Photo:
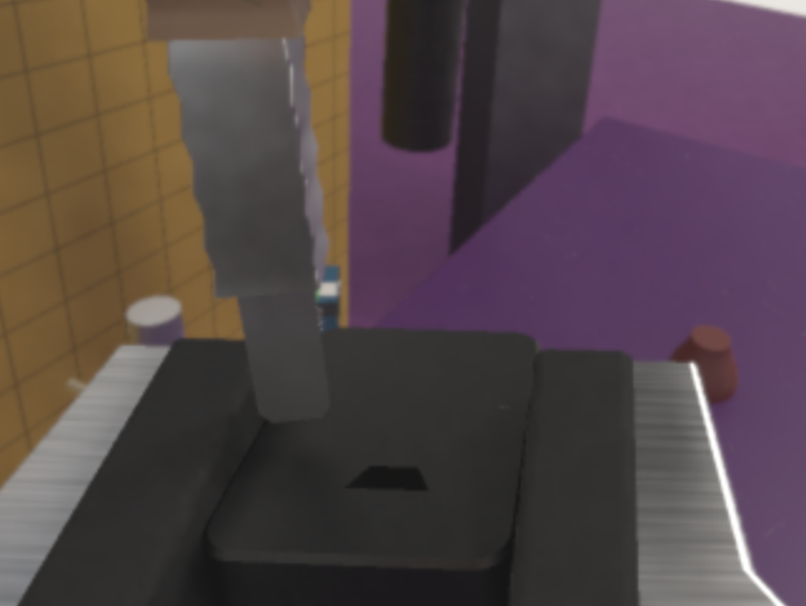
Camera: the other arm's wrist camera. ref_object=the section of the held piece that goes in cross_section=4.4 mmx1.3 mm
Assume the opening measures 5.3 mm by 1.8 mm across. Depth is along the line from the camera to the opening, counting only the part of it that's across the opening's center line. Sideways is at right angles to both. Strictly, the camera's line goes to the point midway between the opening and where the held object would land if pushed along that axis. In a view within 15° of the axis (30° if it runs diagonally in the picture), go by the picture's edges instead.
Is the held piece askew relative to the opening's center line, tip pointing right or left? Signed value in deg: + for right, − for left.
-1
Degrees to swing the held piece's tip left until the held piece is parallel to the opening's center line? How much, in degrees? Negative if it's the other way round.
-1
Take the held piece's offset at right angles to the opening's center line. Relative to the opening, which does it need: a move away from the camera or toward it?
toward
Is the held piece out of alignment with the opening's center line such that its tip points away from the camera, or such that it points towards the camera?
Away
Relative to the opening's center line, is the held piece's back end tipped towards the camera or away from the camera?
Towards
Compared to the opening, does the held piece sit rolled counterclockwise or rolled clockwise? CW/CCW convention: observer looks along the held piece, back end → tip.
Counterclockwise
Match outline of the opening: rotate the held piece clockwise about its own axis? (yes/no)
Yes
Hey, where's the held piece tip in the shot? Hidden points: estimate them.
(298, 415)
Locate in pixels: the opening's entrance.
(390, 477)
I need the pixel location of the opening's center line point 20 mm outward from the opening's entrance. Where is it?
(355, 190)
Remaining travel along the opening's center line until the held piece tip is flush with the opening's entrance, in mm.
2 mm
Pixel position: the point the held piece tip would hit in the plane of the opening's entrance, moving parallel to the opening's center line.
(301, 435)
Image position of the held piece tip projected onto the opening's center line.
(387, 457)
